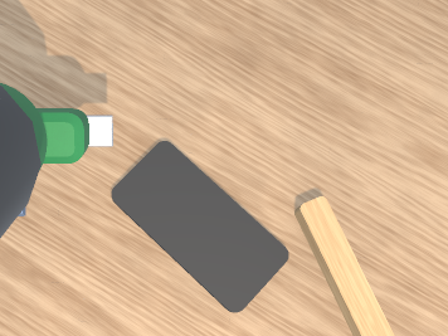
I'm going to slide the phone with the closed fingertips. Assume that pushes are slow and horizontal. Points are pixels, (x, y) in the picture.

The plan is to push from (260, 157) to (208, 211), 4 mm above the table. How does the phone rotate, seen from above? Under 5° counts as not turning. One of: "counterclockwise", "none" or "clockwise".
none
